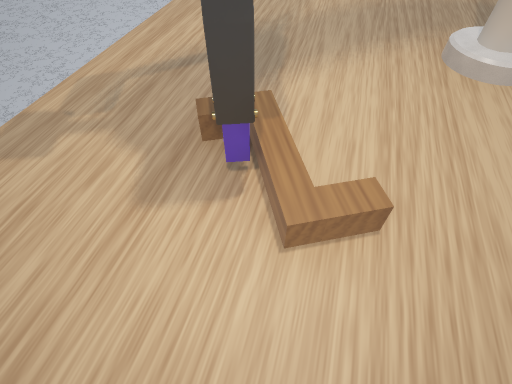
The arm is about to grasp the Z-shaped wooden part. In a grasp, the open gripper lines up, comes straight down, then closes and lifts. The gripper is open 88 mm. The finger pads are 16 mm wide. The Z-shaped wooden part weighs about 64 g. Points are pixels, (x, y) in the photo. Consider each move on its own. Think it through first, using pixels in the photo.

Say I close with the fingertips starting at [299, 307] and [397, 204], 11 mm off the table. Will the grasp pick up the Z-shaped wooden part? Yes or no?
Way in: clear.
The fingers overlap it by 13 mm from their tips.
They meet a corner or a slope.
That's too steep for friction to hold.
Answer: No

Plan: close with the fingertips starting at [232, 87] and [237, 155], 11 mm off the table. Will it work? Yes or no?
Way in: clear.
The fingers overlap it by 13 mm from their tips.
Width at the pads: 23 mm
Once gripped, the pads press on it head-on.
Weight: about 64 g
Center of mass: [276, 156], 56 mm horizontally from the middle of where it's gripped
The pads can hold that.
Answer: Yes

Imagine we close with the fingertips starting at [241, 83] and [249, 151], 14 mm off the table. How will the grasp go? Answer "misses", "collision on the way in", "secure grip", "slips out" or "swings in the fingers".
Way in: a finger hits the Z-shaped wooden part at [261, 140].
Answer: collision on the way in
